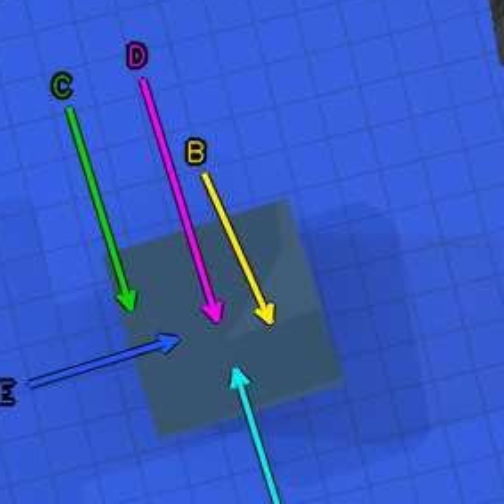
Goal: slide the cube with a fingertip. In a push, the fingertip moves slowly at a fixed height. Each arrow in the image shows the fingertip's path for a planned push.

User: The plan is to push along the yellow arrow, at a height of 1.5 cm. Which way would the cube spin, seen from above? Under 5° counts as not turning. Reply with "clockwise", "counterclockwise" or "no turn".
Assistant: clockwise
